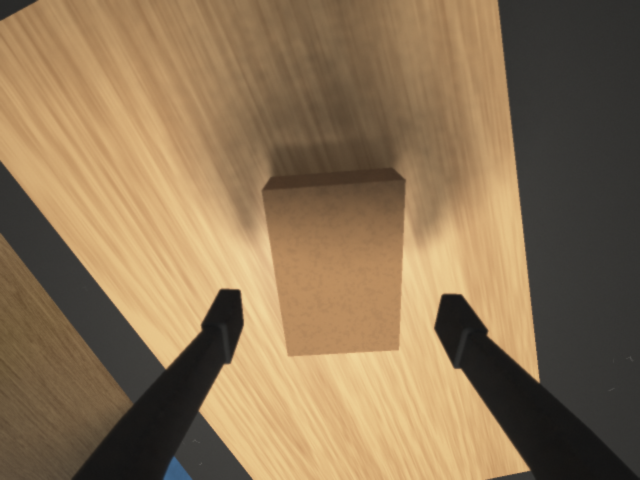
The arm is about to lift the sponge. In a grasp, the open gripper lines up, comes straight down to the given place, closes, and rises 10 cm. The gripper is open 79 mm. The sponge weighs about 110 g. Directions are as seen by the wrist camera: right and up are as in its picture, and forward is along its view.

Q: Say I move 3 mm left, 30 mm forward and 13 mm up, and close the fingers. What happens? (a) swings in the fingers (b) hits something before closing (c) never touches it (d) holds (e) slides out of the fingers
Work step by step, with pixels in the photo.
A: Open fingertips: [252, 269] and [408, 272]
Their height above the table: 15 mm
Way in: clear.
The fingers overlap it by 11 mm from their tips.
Width at the pads: 60 mm
Once gripped, the pads press on it about 5° from head-on.
Weight: about 110 g
Center of mass: [337, 266], 1 mm horizontally from the middle of where it's gripped
The pads can hold that.
Answer: d

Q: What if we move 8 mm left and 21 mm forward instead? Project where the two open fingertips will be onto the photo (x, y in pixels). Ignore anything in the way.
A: [237, 296] and [403, 300]

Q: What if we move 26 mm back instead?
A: [222, 325] and [467, 330]

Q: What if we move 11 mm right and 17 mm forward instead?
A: [276, 299] and [447, 303]

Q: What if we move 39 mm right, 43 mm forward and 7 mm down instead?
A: [333, 303] and [476, 306]

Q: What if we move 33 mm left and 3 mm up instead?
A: [162, 300] and [356, 304]

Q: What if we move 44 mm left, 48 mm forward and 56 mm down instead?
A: [187, 387] and [327, 390]
